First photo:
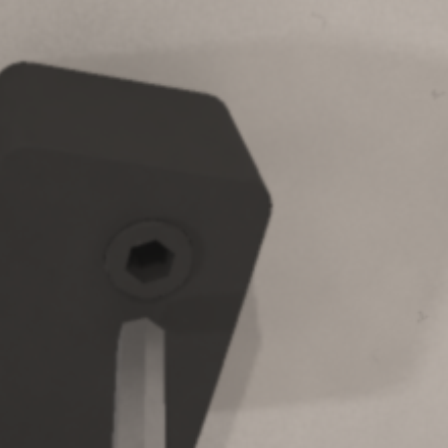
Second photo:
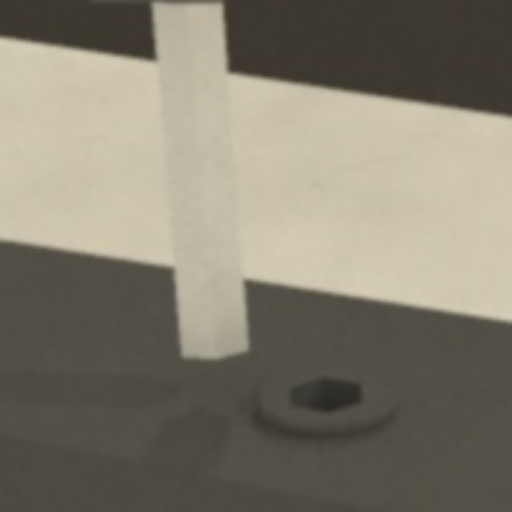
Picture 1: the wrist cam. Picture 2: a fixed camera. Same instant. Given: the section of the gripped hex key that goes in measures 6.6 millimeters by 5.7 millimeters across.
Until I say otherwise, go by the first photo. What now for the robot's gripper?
Tilt the gripped hex key's tail end 7.9° right and 2.3° toward the camera, pivoting on its tip. Move the gripped hex key 3.4 mm right and 9.6 mm toward the camera. Then push it straight in.
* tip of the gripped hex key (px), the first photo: (141, 334)
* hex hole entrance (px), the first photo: (150, 262)
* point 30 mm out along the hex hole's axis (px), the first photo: (182, 393)
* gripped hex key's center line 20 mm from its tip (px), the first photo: (138, 432)
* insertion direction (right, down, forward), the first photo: [-0.10, -0.29, 0.95]
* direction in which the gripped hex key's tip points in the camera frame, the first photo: [0.03, -0.35, 0.93]
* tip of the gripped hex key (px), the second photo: (214, 352)
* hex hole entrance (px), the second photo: (326, 394)
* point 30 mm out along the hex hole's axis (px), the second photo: (314, 58)
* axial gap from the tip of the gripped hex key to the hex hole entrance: 2.6 mm
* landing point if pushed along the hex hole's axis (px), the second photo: (216, 379)
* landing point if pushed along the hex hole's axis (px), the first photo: (138, 324)
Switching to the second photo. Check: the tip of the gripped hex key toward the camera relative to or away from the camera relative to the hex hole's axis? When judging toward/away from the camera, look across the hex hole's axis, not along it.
away
